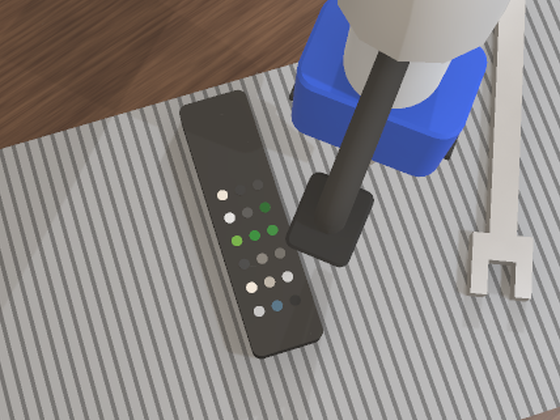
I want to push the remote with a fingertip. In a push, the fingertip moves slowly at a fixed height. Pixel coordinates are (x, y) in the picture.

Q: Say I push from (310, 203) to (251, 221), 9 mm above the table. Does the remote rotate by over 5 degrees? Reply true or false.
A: false
